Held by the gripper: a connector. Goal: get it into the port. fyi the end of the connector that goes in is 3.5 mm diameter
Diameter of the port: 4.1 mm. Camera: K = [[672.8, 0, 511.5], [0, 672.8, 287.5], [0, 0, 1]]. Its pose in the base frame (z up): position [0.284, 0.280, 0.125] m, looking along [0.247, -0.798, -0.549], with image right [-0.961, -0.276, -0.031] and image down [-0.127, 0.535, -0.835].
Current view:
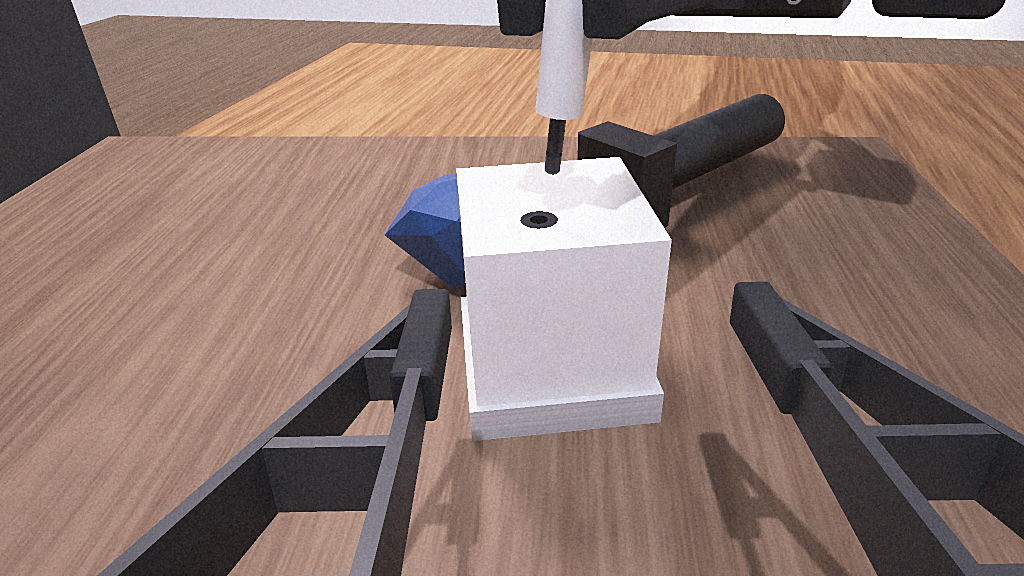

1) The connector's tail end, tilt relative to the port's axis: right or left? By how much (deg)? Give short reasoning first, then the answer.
Bottom at [551, 172]
30 mm back along its center line: [568, 32]
If it were straight, that would be at [552, 31]
The difference has a component of 15.9 px right
At about 5.06 px/mm, that's 15.9 / 5.06 = 3.1 mm
Its tail end leans asin(3.1 / 30) = 6° that way, so its bottom points left
Final answer: 6° right
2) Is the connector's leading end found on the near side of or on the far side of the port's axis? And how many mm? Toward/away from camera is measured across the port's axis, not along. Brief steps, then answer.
Bottom at [551, 172], port at [539, 219]
Gap along the axis ≈ 11.1 mm
Pushed straight in, it lands at [551, 216]
Its miss has a component of 3.0 px to the far side
Scale that way ≈ 2.0 px/mm
Offset = 3.0 / 2.0 = 1.5 mm
Final answer: 1.5 mm to the far side
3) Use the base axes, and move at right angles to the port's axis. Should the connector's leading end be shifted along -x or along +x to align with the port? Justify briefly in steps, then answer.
Move right ≈ -2.9 mm, along [-0.97, -0.24, 0.00]
Move to the far side ≈ -1.5 mm, along [0.24, -0.97, 0.00]
x: -2.9 × -0.97 + -1.5 × 0.24 = 2.5 mm
Final answer: +x
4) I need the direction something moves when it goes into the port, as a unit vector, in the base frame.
[0.00, 0.00, -1.00]
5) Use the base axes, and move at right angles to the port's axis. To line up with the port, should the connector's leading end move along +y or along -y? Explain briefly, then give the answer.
Move right ≈ -2.9 mm, along [-0.97, -0.24, 0.00]
Move to the far side ≈ -1.5 mm, along [0.24, -0.97, 0.00]
y: -2.9 × -0.24 + -1.5 × -0.97 = 2.2 mm
Final answer: +y
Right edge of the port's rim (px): [548, 219]
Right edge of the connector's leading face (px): [557, 172]
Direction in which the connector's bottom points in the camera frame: [-0.07, 0.83, 0.56]
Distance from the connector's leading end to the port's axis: 3.3 mm
